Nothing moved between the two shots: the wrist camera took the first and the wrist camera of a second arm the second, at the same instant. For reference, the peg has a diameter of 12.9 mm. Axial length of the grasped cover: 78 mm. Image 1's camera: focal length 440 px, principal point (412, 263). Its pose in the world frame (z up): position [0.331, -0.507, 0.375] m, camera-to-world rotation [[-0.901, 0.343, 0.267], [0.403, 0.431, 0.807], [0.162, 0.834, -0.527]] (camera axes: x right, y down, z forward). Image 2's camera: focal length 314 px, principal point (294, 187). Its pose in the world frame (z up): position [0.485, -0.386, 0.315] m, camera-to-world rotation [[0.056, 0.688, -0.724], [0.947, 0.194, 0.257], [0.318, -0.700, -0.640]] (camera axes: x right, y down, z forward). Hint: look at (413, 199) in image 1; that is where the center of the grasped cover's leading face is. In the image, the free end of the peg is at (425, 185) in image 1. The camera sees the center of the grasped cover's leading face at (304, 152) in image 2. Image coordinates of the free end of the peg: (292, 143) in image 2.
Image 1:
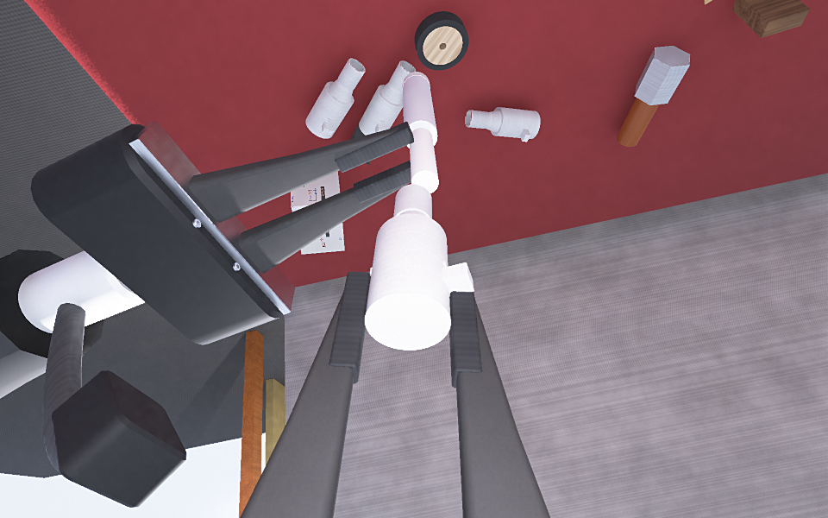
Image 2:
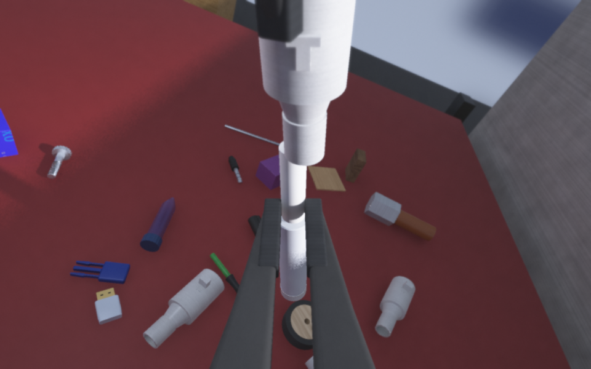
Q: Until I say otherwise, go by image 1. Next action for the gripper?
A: Swing the grasped cover's rear end 3.1° to the right, pivoting on its leading end. Shift the grasped cover 5.9 mm to the right and 7.2 mm toward the viewer. Then push it straight on.
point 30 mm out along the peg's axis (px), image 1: (428, 222)
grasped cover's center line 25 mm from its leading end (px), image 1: (412, 231)
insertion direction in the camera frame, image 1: [-0.03, -0.65, 0.76]
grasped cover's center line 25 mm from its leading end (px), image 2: (304, 102)
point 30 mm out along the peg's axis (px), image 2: (292, 80)
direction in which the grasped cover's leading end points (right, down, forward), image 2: [0.02, 0.69, 0.72]
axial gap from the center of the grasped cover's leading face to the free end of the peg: 0.6 mm
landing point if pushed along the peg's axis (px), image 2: (304, 154)
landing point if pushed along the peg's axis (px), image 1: (413, 199)
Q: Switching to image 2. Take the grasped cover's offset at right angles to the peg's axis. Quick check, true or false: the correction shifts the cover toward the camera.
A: False
